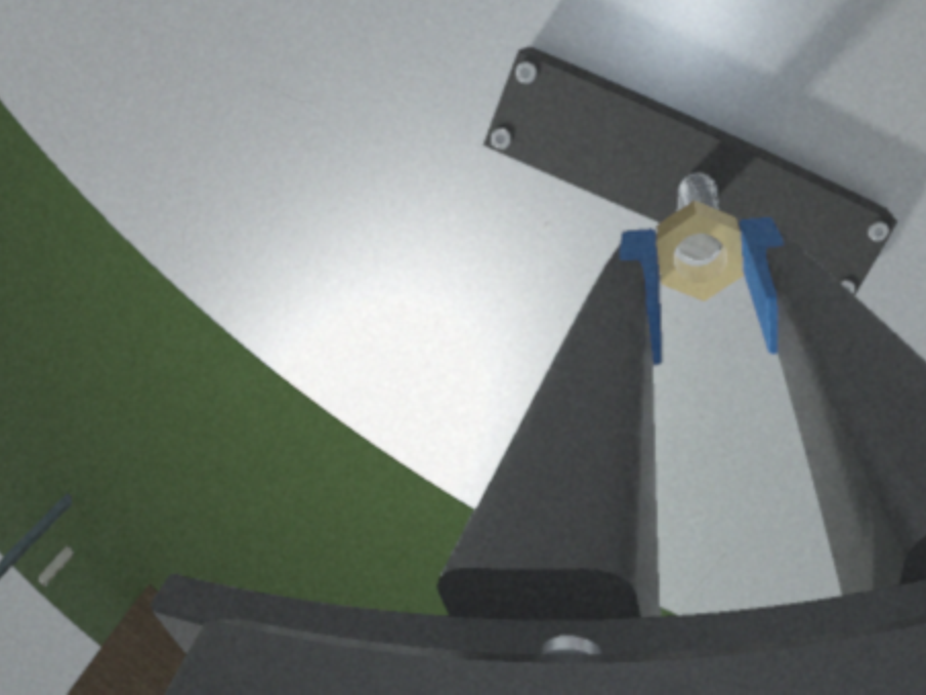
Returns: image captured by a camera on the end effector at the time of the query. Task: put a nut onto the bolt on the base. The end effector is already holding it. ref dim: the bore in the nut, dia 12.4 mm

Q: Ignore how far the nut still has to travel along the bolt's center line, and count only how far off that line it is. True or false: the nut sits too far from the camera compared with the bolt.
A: False
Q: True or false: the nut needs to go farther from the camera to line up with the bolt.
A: True
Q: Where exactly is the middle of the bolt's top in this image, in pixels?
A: (698,240)
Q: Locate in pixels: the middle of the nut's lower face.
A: (697,242)
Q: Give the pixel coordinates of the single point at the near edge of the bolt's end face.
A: (698,219)
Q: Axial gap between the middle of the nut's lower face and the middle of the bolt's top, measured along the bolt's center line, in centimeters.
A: 0.55 cm
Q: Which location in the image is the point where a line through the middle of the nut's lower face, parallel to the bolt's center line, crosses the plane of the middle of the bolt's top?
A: (697,234)
